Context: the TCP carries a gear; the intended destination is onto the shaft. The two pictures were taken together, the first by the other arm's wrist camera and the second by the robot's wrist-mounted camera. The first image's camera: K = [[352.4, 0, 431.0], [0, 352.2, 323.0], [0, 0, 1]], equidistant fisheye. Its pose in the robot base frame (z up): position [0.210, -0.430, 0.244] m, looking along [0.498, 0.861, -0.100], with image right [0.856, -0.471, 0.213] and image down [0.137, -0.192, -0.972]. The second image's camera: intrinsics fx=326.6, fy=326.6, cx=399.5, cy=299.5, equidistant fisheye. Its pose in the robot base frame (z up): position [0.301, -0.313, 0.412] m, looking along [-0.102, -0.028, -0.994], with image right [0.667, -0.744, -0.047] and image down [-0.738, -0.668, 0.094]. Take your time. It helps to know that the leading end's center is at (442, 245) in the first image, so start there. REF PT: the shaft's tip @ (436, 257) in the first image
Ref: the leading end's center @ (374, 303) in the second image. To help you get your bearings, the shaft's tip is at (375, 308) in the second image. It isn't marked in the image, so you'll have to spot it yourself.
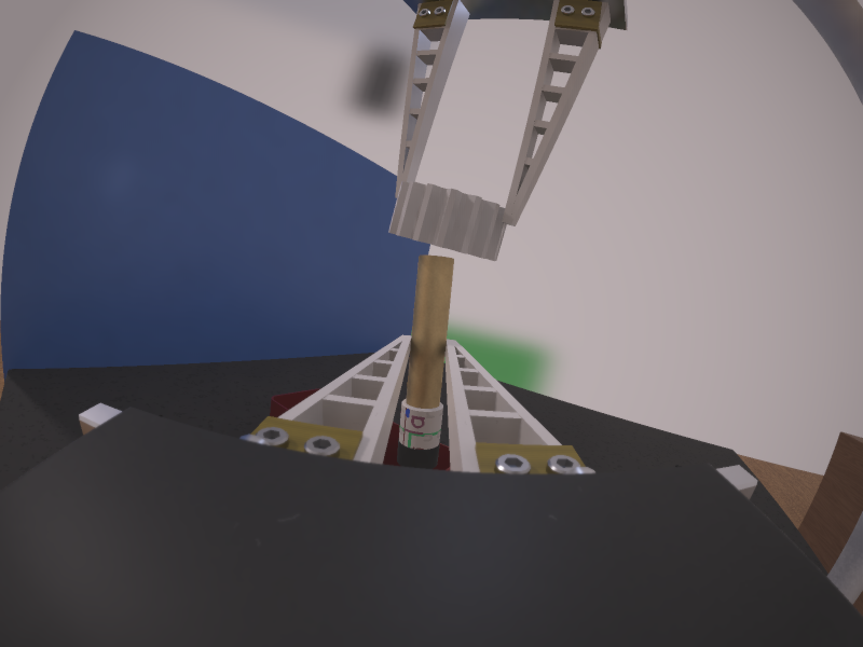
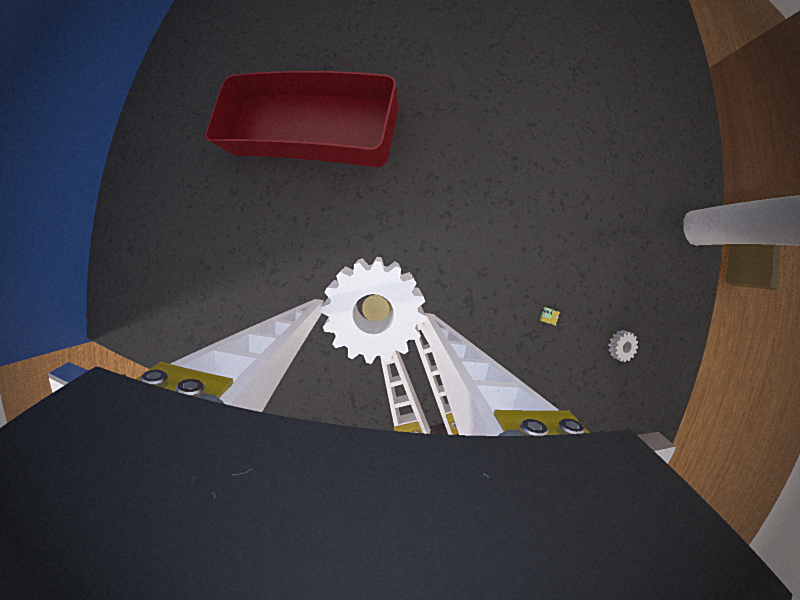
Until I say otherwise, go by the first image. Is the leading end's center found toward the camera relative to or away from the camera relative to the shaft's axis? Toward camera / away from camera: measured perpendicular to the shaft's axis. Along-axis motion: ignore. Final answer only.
Away
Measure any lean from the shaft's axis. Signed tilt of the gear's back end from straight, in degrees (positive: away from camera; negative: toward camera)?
-8.5°
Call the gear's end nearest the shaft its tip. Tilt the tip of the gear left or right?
Right
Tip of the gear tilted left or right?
Left
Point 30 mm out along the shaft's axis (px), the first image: (443, 181)
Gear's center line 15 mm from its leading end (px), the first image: (452, 208)
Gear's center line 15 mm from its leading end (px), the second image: (373, 311)
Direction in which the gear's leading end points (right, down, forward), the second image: [-0.05, -0.22, 0.97]
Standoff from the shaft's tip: 5.0 mm
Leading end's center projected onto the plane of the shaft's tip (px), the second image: (377, 301)
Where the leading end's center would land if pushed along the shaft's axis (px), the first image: (441, 258)
